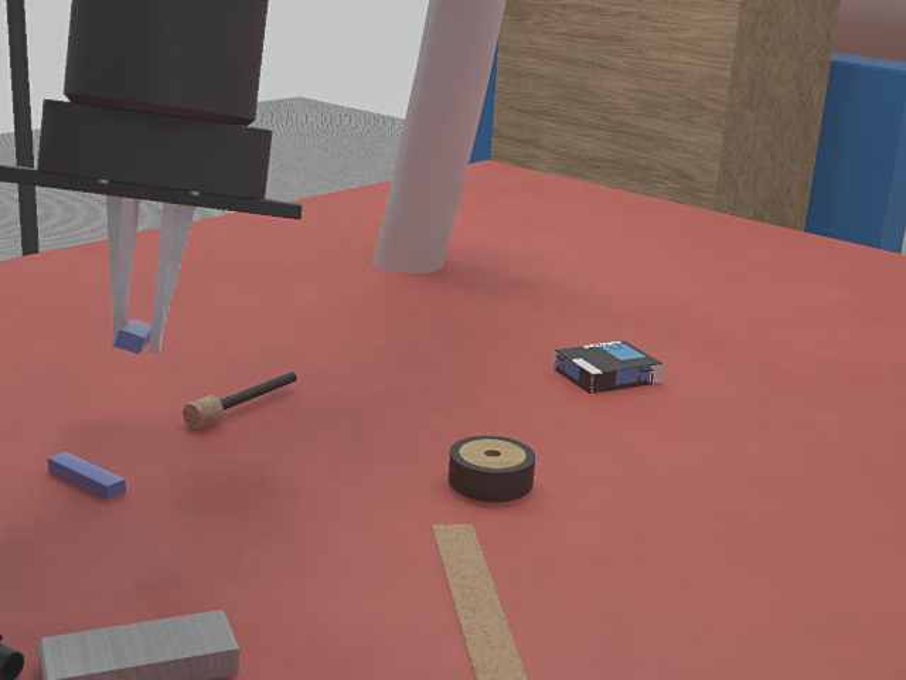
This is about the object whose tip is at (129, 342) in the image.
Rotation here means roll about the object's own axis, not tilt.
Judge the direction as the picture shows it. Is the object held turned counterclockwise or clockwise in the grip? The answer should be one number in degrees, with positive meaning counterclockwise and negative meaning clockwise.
-12.7

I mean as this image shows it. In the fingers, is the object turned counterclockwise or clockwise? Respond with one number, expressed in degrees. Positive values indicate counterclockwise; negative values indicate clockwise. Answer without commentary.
-12.7

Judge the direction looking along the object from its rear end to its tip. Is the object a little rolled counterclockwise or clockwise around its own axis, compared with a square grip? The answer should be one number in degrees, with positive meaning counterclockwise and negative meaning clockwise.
12.7

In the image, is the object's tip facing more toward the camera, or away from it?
Toward

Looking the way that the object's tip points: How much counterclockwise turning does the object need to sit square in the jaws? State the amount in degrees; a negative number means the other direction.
-12.7
